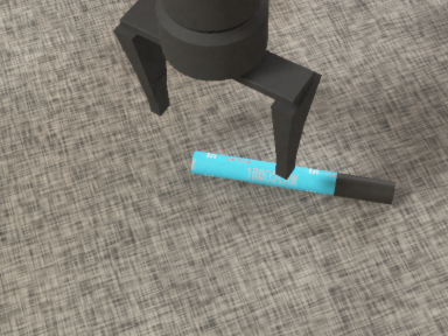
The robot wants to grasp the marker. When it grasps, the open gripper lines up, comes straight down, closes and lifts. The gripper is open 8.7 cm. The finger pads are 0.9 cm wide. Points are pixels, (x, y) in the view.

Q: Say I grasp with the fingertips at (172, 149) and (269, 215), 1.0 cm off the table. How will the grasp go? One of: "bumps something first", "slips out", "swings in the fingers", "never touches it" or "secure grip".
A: slips out
